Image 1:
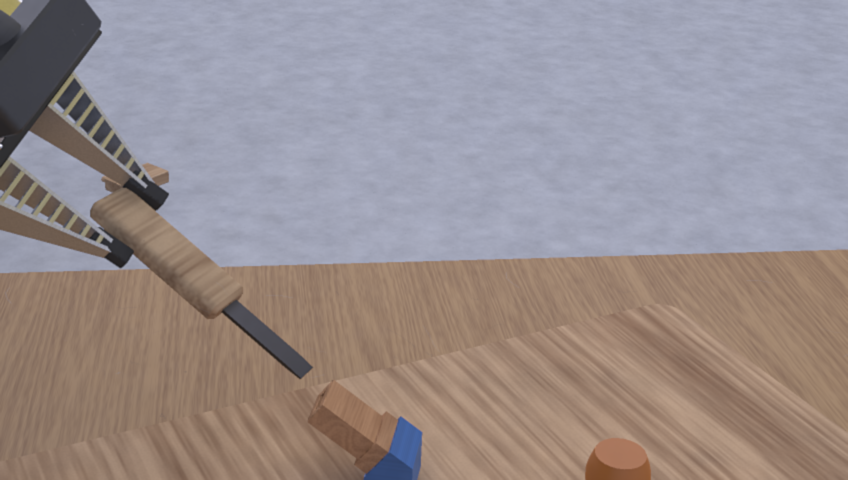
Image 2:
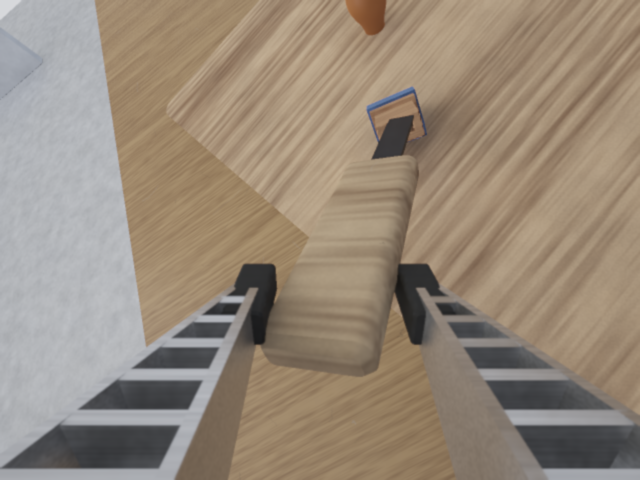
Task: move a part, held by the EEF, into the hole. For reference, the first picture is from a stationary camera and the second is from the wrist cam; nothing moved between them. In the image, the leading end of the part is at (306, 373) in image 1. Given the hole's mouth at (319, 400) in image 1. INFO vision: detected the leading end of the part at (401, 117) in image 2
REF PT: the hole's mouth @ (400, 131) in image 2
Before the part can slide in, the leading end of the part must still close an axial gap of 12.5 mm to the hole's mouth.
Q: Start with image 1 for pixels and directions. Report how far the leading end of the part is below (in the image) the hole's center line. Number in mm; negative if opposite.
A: -5.7

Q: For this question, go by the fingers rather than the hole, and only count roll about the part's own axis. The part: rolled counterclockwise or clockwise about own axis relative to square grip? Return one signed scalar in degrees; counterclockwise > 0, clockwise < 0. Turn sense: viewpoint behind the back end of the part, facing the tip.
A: 17

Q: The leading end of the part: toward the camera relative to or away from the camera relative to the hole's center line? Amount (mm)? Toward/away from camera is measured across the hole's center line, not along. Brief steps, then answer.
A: Image 1: tip at (306, 373), hole at (319, 400)
Image 2: tip at (401, 117), hole at (400, 131)
Let g be the gap along the axis, d the offset away from image 1's camera, and s the offset downward in image 1
s ≈ -5.7 mm
In image 1 it looks 11.2 mm out along the axis: 0.98 g + 0.18 d = 11.2
In image 2 it looks 2.2 mm across the axis (right is positive): -0.83 d + 0.56 s = 2.2
Solving: g = 12.6 mm, d = -6.5 mm
Final answer: Toward, 6.5 mm

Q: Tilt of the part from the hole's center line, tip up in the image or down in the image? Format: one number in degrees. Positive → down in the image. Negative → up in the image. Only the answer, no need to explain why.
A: 4

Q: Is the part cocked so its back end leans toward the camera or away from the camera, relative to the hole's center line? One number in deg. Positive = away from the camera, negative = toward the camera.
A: 15

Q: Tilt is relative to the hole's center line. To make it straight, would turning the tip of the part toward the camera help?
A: No

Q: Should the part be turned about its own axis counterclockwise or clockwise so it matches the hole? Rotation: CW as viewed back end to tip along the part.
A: Counterclockwise

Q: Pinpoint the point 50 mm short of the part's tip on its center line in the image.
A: (218, 297)

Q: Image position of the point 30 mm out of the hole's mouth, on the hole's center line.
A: (264, 358)

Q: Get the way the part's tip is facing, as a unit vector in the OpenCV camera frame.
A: [0.76, 0.64, -0.10]

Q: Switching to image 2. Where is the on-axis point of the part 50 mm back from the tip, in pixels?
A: (379, 178)

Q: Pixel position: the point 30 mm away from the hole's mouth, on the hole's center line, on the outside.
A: (406, 149)

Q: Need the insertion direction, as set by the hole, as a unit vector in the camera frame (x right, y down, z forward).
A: [0.11, -0.51, 0.85]

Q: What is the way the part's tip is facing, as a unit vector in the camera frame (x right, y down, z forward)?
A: [0.30, -0.63, 0.71]

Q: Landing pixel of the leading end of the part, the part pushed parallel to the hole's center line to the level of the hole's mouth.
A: (399, 112)

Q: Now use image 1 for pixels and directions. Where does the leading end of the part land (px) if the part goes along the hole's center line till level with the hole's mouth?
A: (330, 390)
